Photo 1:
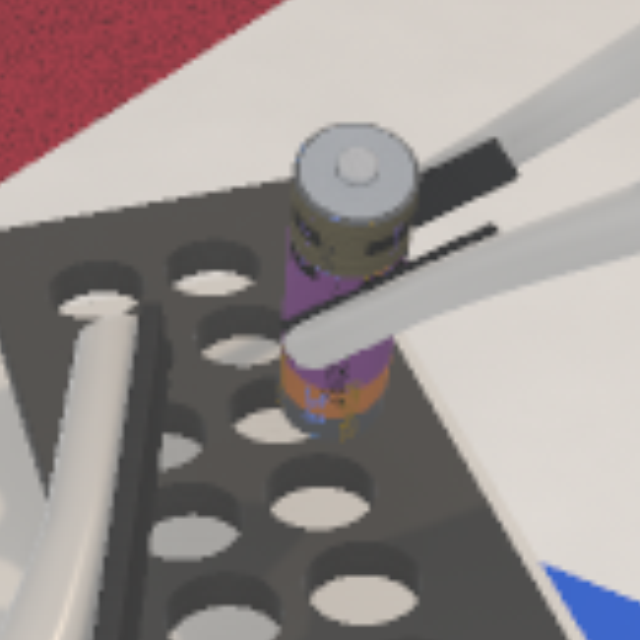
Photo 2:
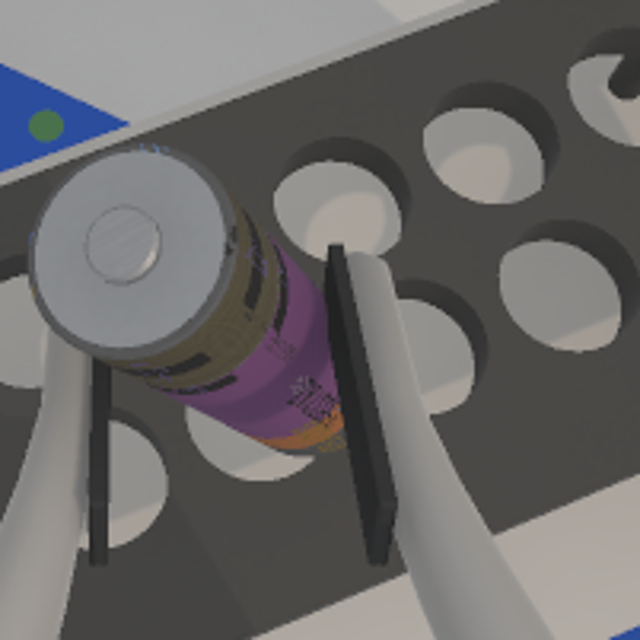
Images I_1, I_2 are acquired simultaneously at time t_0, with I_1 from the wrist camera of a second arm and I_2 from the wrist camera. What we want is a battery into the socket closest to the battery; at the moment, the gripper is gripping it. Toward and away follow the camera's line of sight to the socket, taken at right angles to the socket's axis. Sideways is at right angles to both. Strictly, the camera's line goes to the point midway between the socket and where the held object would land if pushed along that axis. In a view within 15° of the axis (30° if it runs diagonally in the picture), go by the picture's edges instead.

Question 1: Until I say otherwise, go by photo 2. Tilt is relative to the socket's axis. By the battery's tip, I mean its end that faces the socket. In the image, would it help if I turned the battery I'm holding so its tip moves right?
No
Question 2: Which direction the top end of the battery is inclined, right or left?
It is inclined to the left.
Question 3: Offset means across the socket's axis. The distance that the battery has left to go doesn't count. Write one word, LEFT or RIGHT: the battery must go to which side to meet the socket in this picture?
LEFT
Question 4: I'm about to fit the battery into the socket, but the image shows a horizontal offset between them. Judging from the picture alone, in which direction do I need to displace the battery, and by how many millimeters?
Left, 3.7 mm.
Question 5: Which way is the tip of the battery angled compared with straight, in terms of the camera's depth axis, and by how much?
Away from the camera, 13°
